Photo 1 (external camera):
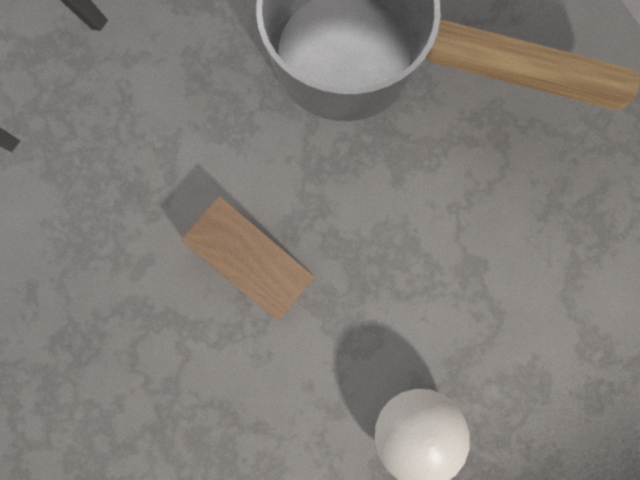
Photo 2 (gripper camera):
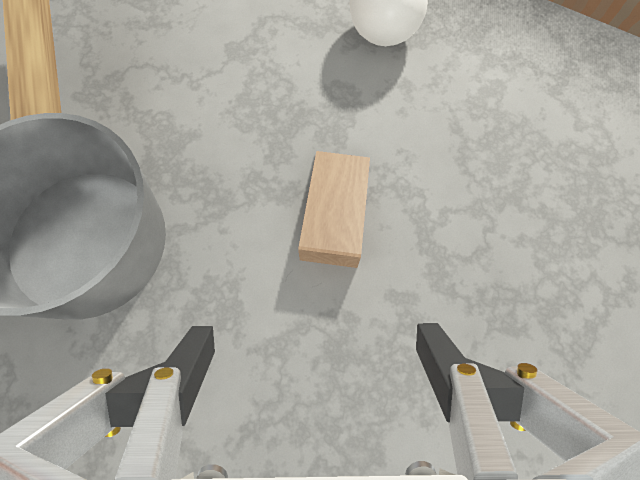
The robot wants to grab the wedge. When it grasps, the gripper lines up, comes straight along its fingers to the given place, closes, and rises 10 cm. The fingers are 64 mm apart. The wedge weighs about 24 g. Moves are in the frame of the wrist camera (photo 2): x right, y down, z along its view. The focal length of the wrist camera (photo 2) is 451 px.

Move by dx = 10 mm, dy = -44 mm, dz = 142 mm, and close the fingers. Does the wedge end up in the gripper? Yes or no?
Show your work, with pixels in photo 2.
Open fingertips: [283, 219] and [384, 218]
Their height above the table: 13 mm
Way in: clear.
The fingers overlap it by 13 mm from their tips.
Width at the pads: 39 mm
Once gripped, the pads press on it about 10° from head-on.
Weight: about 24 g
Center of mass: [334, 217]
The pads can hold that.
Answer: Yes

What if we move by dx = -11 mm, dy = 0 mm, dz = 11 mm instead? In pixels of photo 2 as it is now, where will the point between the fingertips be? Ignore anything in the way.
[283, 331]

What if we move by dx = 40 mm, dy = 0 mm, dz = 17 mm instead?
[428, 327]

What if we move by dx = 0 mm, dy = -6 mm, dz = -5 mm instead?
[315, 321]

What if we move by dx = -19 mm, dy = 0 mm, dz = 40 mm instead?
[270, 316]
